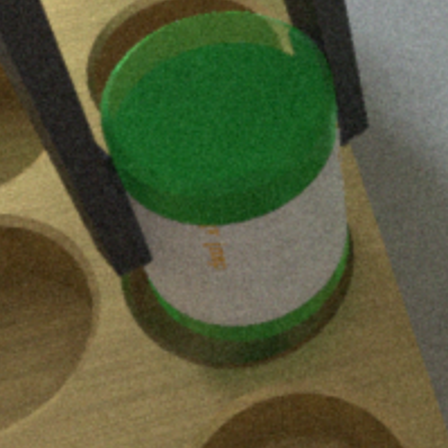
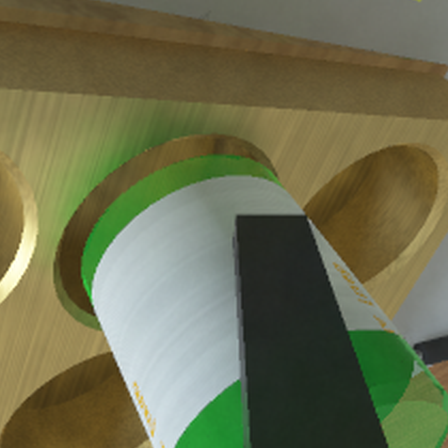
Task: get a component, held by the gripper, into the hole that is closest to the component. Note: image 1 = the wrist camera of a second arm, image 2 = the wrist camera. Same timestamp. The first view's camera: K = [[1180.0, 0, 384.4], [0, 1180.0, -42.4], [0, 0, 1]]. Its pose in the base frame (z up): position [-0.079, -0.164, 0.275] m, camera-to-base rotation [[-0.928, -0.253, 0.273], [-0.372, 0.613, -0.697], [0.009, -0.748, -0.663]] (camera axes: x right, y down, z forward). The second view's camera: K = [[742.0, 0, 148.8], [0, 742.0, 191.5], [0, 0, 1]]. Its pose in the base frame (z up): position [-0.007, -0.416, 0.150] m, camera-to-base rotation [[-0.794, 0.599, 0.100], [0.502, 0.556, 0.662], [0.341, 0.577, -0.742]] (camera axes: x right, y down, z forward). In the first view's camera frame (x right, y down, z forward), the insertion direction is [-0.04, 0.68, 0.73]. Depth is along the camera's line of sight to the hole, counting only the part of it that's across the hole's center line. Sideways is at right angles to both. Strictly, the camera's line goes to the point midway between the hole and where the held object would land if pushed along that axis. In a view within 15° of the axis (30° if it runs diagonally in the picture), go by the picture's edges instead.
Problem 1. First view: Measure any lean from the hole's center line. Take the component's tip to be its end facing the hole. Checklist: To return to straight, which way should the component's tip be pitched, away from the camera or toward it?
The tip should be pitched 3° away from the camera.
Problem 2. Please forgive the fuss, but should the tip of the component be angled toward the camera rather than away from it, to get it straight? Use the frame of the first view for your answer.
No
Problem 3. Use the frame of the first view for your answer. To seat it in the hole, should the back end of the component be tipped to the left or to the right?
right
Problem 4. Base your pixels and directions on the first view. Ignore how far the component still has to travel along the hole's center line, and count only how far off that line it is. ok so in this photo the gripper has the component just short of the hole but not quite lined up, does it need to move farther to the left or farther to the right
farther to the left
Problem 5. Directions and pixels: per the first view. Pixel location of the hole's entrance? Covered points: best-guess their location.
(237, 255)
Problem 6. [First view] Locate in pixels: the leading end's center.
(248, 252)
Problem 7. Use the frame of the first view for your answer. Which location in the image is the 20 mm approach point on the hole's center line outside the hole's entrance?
(233, 211)
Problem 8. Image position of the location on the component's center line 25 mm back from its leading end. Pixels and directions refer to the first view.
(236, 191)
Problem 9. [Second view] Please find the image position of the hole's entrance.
(172, 241)
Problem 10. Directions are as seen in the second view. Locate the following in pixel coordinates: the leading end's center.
(182, 237)
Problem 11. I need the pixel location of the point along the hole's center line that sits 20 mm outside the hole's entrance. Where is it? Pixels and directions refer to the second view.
(218, 304)
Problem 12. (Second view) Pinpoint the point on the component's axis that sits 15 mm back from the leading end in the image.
(212, 286)
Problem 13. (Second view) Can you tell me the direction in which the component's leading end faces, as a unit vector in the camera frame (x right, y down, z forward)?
[-0.36, -0.62, 0.70]
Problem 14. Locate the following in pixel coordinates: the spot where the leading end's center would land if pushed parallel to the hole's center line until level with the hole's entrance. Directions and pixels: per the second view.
(179, 232)
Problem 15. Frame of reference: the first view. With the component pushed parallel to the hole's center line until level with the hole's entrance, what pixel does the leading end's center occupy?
(249, 255)
